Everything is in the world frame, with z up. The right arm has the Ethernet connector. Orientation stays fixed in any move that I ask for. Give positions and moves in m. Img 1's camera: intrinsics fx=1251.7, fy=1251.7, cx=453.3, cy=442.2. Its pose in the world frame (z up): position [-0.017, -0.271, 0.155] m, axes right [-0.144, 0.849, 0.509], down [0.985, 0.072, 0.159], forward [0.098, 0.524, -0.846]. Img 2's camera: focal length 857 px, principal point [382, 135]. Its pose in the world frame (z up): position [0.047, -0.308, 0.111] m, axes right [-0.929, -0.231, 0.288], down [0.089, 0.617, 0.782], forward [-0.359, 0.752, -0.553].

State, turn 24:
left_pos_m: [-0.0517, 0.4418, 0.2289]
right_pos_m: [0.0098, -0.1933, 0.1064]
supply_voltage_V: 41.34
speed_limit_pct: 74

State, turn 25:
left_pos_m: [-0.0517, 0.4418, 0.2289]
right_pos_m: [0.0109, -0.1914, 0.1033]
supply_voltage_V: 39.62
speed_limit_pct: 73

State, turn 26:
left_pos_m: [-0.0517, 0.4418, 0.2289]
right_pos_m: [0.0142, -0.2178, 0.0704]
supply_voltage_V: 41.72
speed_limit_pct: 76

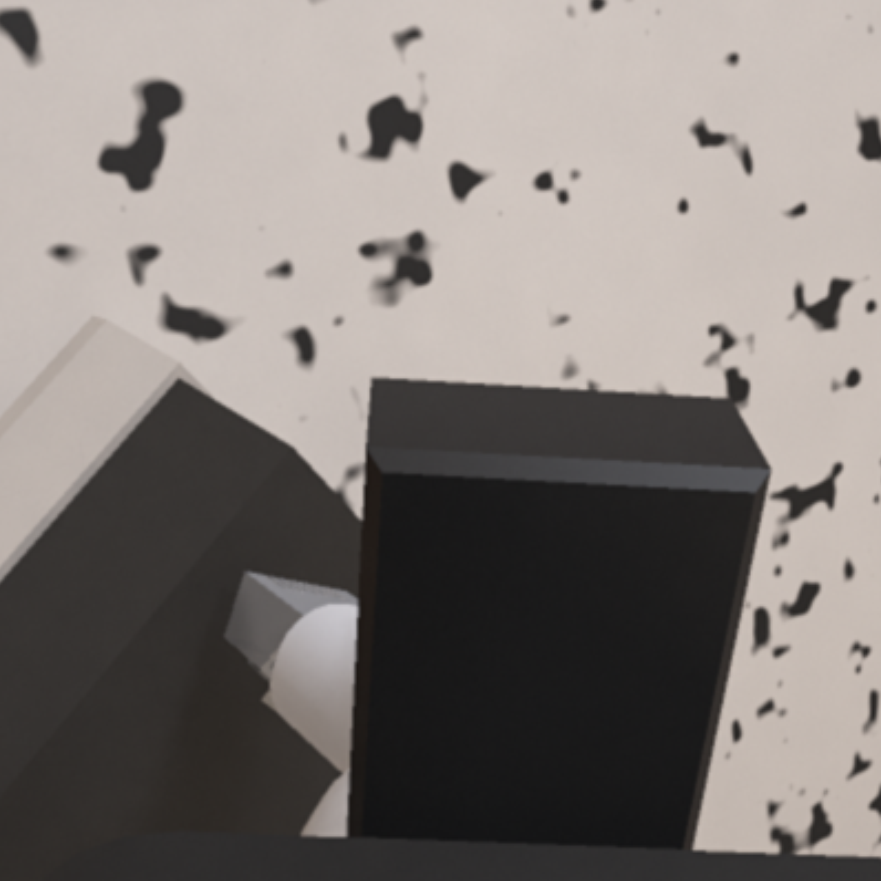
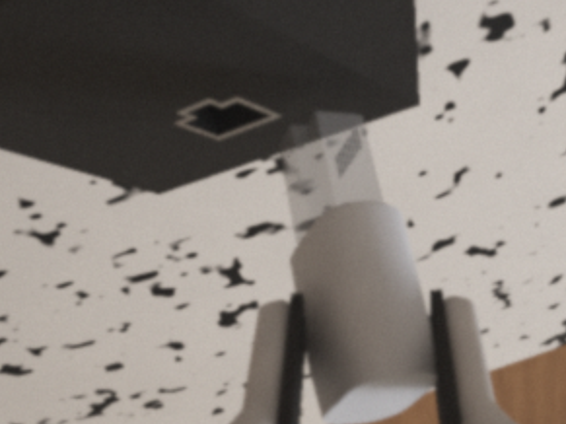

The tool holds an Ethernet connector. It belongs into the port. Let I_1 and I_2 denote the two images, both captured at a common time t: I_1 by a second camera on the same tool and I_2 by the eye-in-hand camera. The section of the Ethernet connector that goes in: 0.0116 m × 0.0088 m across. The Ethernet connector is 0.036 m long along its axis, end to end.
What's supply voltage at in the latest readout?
41.72 V
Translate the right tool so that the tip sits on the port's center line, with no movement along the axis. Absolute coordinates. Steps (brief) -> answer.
Now at [0.0142, -0.2178, 0.0704]
Move by [0.0109, 0.0124, -0.0059]
x: 0.0142 + 0.0109 = 0.0251
y: -0.2178 + 0.0124 = -0.2054
z: 0.0704 - 0.0059 = 0.0645
So: [0.0251, -0.2054, 0.0645]
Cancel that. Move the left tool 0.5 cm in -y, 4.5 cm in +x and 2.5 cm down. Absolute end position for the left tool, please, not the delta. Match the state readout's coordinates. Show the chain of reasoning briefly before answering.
Now at [-0.0517, 0.4418, 0.2289]
Move by [0.0450, -0.0050, -0.0250]
x: -0.0517 + 0.0450 = -0.0067
y: 0.4418 - 0.0050 = 0.4368
z: 0.2289 - 0.0250 = 0.2039
So: [-0.0067, 0.4368, 0.2039]
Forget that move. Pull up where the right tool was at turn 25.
[0.0109, -0.1914, 0.1033]
